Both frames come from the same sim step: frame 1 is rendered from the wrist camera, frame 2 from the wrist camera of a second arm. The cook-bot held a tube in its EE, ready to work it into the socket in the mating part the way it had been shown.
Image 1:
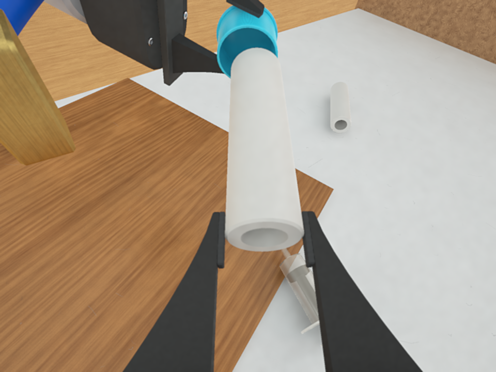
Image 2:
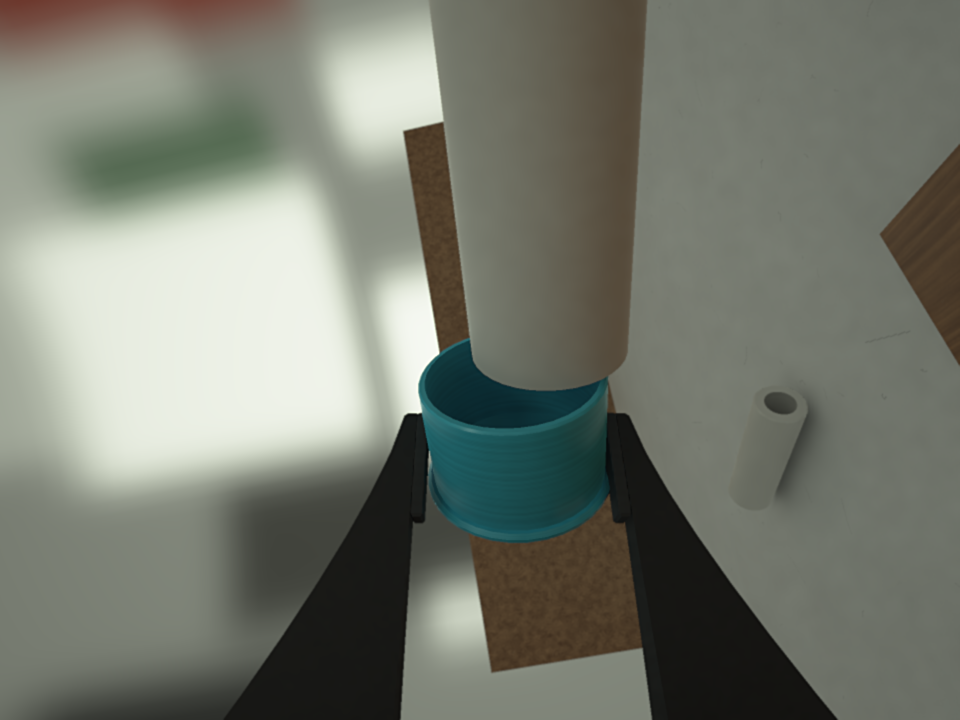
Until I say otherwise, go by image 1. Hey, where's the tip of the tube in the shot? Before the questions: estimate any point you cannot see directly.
(255,72)
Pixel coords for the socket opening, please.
(247,57)
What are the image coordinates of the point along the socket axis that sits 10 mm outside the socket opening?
(247,67)
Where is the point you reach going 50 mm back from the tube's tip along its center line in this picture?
(258,130)
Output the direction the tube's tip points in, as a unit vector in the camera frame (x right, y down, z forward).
[-0.01, -0.83, 0.56]
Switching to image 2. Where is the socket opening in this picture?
(511,373)
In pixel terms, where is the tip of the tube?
(548,346)
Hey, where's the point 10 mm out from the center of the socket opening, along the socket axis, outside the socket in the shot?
(507,327)
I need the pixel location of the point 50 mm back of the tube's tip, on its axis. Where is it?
(538,61)
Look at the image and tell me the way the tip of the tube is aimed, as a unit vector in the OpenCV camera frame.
[0.10, 0.85, 0.51]
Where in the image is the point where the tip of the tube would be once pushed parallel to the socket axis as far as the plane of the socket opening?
(548,351)
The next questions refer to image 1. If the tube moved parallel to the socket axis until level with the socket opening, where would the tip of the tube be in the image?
(255,71)
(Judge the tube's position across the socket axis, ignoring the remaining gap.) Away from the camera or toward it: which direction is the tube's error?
Away from the camera.
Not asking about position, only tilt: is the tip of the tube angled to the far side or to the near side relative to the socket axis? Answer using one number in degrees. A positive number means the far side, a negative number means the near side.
0.0
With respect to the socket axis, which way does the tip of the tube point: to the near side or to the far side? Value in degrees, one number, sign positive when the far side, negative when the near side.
0.0
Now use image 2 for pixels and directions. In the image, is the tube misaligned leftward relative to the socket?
No
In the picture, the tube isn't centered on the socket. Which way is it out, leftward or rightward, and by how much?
Rightward, 7.5 mm
